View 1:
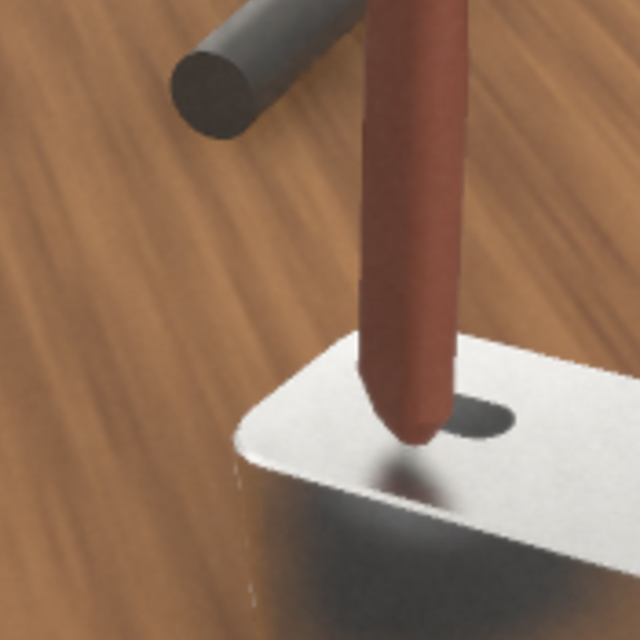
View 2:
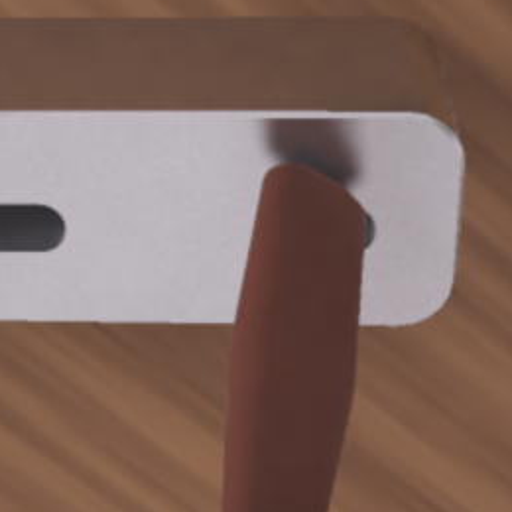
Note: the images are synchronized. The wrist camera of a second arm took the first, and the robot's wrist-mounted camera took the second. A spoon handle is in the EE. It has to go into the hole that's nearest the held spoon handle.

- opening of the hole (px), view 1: (446, 411)
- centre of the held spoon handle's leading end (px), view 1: (403, 425)
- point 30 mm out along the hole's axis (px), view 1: (426, 131)
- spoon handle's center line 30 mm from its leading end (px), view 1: (413, 136)
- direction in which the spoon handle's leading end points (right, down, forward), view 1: [-0.05, 0.83, 0.55]
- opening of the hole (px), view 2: (316, 230)
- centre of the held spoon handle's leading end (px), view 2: (316, 184)
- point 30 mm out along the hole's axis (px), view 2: (319, 357)
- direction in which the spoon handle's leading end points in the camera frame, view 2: [0.14, -0.52, 0.84]
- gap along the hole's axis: 2.5 mm
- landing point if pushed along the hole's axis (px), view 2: (316, 176)
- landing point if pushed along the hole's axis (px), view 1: (405, 447)

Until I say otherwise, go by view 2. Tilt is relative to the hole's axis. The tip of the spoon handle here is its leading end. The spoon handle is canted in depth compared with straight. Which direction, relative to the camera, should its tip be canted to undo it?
Away from the camera

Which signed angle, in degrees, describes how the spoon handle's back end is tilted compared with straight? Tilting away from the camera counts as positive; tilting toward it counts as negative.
+4°

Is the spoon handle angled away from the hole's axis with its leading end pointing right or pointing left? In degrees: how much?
right, 4°

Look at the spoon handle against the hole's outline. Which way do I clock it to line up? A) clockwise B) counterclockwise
B

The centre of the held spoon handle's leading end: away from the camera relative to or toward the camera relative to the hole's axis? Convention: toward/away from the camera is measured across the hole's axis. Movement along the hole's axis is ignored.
toward

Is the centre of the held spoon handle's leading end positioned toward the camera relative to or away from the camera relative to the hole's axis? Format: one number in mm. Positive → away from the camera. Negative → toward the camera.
-7.6

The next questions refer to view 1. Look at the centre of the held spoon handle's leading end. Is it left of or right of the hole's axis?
left

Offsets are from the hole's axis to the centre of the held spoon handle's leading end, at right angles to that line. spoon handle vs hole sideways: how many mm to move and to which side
4.3 mm, right
